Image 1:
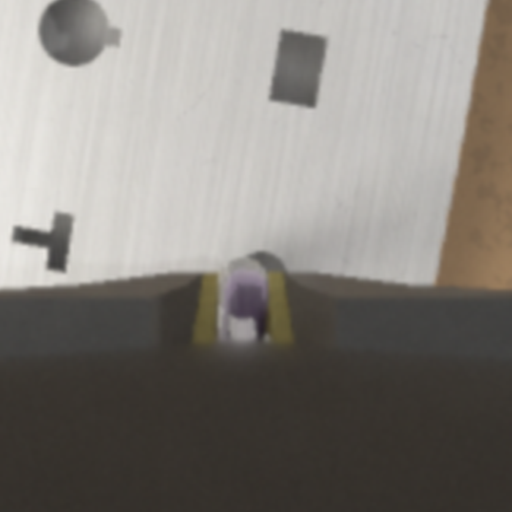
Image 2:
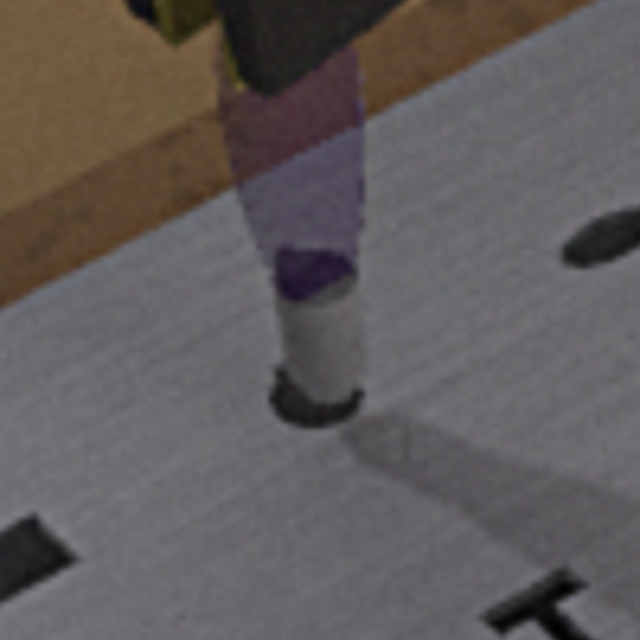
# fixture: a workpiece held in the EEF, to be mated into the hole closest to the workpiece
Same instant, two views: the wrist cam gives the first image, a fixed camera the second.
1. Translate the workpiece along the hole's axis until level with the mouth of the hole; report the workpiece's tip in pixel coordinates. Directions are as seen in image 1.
(243, 273)
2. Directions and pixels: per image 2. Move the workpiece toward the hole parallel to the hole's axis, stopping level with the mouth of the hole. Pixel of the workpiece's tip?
(333, 415)
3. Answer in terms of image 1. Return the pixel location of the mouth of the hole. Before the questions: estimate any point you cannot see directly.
(261, 277)
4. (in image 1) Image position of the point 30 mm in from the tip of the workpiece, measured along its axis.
(243, 325)
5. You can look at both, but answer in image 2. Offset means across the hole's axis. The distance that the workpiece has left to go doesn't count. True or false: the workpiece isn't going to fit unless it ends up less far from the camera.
False
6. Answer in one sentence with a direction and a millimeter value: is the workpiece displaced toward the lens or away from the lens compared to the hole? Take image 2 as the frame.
It is displaced 2.4 mm toward the lens.
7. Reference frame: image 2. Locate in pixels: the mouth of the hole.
(316, 396)
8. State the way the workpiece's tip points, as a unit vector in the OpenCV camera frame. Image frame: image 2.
[-0.02, 0.57, 0.82]
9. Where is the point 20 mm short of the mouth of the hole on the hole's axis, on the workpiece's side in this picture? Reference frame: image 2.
(291, 211)
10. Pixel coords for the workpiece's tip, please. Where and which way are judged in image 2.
(330, 388)
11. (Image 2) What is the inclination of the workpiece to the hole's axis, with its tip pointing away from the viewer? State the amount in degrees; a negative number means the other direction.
0
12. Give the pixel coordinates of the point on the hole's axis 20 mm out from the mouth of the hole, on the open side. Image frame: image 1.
(262, 307)
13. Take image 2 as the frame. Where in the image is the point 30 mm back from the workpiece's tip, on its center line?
(291, 102)
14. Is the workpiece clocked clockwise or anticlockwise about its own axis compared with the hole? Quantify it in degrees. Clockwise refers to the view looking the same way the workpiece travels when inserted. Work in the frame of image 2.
anticlockwise, 3 deg
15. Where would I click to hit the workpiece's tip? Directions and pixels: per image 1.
(243, 277)
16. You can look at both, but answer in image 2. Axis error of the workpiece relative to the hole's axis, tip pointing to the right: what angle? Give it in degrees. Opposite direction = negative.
0
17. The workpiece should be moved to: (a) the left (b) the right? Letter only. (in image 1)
b
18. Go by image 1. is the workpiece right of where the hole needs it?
no
